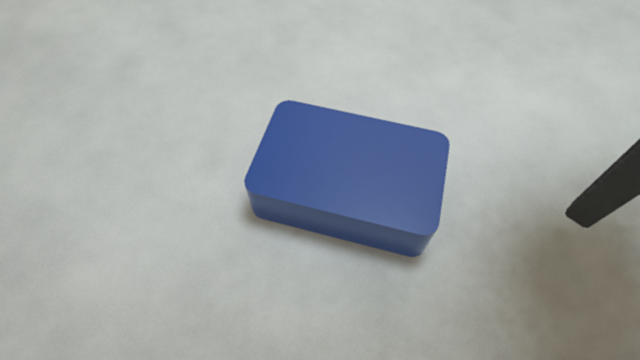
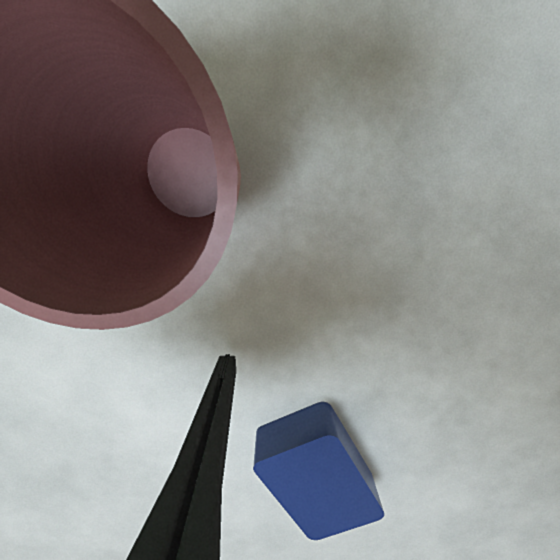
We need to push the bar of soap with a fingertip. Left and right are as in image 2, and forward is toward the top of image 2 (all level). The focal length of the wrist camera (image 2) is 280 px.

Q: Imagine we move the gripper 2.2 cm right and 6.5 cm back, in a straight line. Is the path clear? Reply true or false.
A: false
